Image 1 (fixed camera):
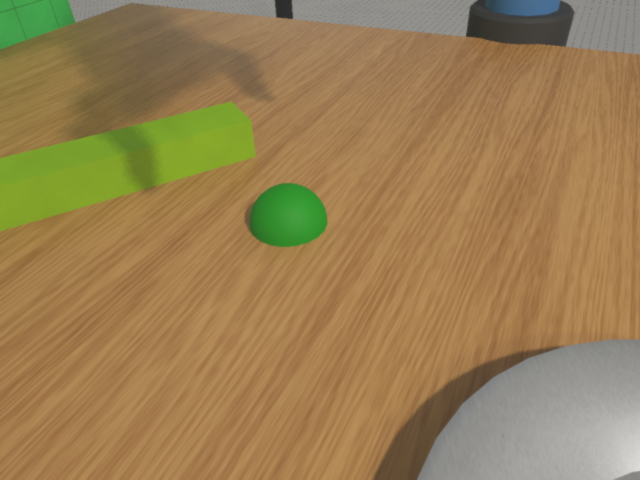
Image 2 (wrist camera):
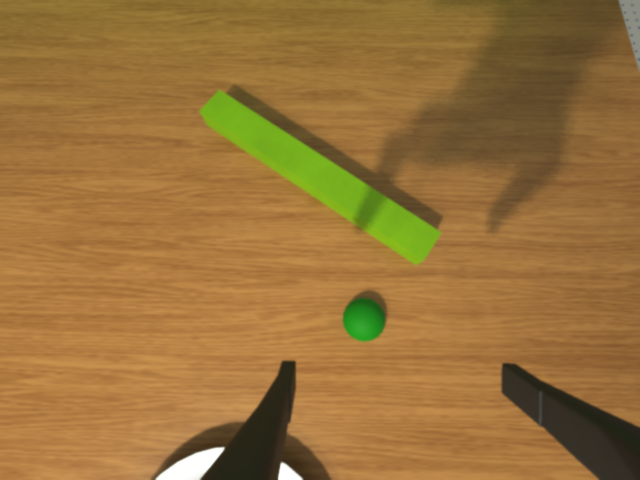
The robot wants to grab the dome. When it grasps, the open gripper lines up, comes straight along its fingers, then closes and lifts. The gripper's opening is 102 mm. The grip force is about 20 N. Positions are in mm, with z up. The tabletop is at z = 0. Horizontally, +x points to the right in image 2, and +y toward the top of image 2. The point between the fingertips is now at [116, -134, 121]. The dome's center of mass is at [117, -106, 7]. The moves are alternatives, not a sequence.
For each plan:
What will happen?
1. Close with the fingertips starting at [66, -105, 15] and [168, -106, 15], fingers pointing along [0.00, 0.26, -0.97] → It slips out of the fingers as they lift.
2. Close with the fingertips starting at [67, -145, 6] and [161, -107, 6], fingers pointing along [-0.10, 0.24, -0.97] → It slips out as the fingers close.
